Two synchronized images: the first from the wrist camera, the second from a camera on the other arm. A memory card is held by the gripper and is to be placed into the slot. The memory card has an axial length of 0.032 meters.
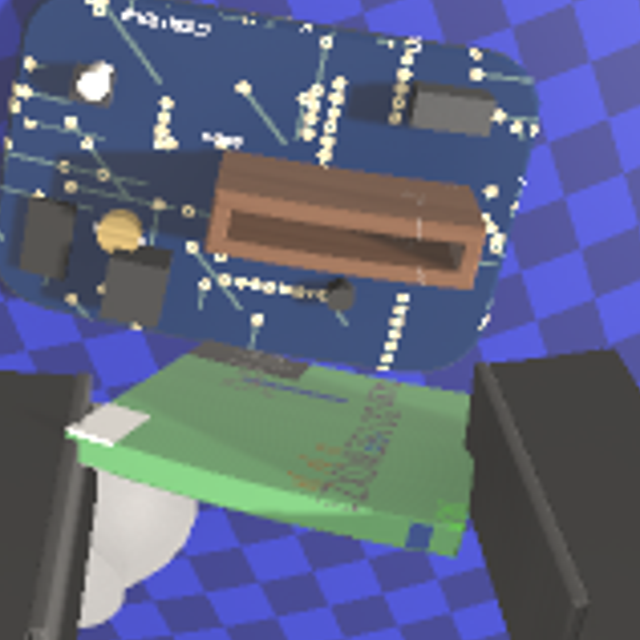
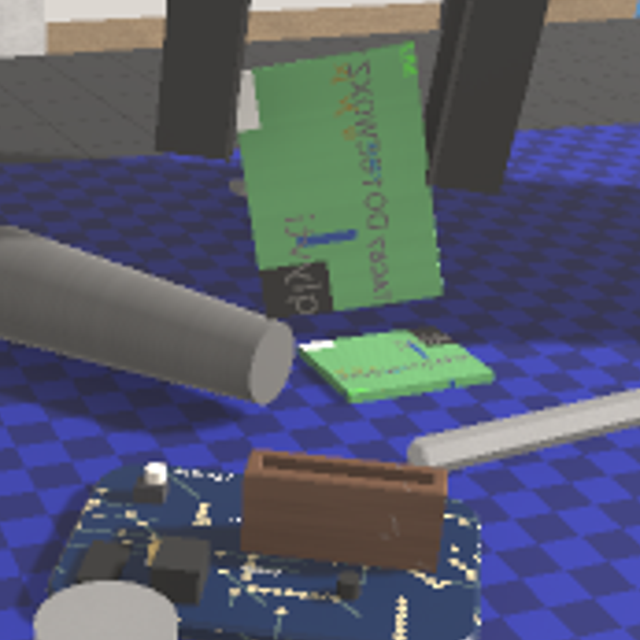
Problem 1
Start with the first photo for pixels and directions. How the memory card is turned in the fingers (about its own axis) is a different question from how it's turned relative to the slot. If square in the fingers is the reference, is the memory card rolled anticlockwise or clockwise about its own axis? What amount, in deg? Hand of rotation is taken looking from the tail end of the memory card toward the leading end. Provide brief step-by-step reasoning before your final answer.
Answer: Across its leading end, its midline runs from [206, 349] to [478, 406]
Square in the fingers, that would run from [203, 376] to [482, 378]
So it's rolled about 12° clockwise
Answer: clockwise, 12 degrees
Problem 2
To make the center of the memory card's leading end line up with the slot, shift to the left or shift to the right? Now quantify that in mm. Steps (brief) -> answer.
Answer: Leading end at [340, 381], slot at [345, 244]
Gap along the axis ≈ 26.1 mm
Pushed straight in, it lands at [333, 259]
Its miss has a component of 12.7 px to the left
Scale that way ≈ 9.36 px/mm
Offset = 12.7 / 9.36 = 1.4 mm
Answer: right, 1.4 mm
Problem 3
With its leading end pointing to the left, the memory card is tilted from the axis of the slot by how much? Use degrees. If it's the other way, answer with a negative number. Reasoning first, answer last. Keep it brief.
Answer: Leading end at [340, 381]
30 mm back along its center line: [262, 490]
If it were straight, that would be at [348, 611]
The difference has a component of 79.0 px to the left
At about 16.9 px/mm, that's 79.0 / 16.9 = 4.7 mm
Its tail end leans asin(4.7 / 30) = 9° that way, so its leading end points to the right
Answer: -9
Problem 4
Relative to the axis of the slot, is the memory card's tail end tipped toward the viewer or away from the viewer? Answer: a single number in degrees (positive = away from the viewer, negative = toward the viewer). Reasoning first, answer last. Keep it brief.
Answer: Leading end at [340, 381]
30 mm back along its center line: [262, 490]
If it were straight, that would be at [348, 611]
The difference has a component of 106.9 px toward the viewer
At about 11.4 px/mm, that's 106.9 / 11.4 = 9.4 mm
Its tail end leans asin(9.4 / 30) = 18° that way, so its leading end points away from the viewer
Answer: -18
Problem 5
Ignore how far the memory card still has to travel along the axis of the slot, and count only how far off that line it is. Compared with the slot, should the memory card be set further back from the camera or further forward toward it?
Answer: Further forward
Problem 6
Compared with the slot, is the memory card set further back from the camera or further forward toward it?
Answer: Further back
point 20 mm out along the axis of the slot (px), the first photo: [352, 330]
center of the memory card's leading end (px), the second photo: [354, 307]
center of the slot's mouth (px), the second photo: [346, 469]
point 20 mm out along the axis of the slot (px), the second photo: [357, 343]
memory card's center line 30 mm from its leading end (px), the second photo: [322, 74]
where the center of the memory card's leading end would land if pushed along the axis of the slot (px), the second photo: [339, 475]
